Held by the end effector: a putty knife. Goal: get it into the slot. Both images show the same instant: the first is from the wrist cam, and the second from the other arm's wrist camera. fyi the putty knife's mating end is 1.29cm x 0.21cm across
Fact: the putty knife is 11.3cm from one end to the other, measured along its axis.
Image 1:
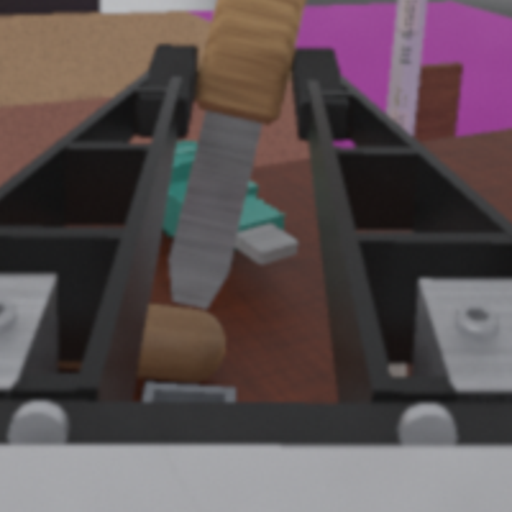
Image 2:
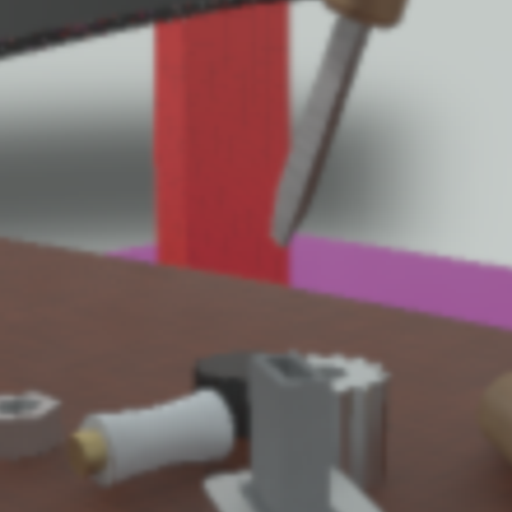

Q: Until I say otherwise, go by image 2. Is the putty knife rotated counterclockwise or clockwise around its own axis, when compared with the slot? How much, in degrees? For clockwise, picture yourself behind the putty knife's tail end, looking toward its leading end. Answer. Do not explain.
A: clockwise, 1 deg
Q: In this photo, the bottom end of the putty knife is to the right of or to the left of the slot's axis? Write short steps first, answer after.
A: Leading end at [278, 241], slot at [289, 367]
Gap along the axis ≈ 22.3 mm
Pushed straight in, it lands at [279, 365]
Its miss has a component of 10.0 px left
Scale that way ≈ 5.68 px/mm
Offset = 10.0 / 5.68 = 1.8 mm
So: left
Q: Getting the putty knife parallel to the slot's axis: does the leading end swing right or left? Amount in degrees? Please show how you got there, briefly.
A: Leading end at [278, 241]
30 mm back along its center line: [335, 76]
If it were straight, that would be at [278, 66]
The difference has a component of 56.4 px right
At about 6.0 px/mm, that's 56.4 / 6.0 = 9.4 mm
Its tail end leans asin(9.4 / 30) = 18° that way, so its leading end points left
So: right, 18 deg
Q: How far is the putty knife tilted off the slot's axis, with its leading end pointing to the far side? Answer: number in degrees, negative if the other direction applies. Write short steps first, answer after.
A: If it were straight, the putty knife would be seen about 81° from end-on
It's seen about 77° from end-on
Its tail end leans 81 - 77 = 4° to the near side, so its leading end points to the far side
So: 4
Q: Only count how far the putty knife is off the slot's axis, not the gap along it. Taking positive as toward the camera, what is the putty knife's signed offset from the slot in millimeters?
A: -1.1 mm
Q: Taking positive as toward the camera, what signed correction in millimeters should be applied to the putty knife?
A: +1.1 mm
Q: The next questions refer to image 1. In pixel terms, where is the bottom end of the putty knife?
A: [189, 304]
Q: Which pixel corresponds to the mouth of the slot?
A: [189, 398]
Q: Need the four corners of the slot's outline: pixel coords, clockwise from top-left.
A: [154, 389], [225, 393], [225, 408], [151, 404]
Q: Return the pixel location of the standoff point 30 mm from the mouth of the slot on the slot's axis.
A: [200, 266]
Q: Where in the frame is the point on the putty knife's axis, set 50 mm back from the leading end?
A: [244, 72]
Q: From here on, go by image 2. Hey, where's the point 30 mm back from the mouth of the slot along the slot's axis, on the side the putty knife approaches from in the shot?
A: [289, 197]
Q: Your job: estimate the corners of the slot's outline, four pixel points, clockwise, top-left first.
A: [263, 357], [289, 355], [316, 377], [288, 380]
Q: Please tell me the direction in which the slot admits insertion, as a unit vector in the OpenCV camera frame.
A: [-0.01, 0.94, 0.34]
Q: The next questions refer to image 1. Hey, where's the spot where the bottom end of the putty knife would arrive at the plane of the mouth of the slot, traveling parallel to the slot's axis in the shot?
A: [181, 402]
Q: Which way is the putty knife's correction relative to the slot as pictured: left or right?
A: Right
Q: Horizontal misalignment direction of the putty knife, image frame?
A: left
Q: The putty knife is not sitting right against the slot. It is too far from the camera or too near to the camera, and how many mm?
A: Too near to the camera, by 1.4 mm.
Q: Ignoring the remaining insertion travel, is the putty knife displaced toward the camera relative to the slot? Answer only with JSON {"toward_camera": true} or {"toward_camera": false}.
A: {"toward_camera": true}
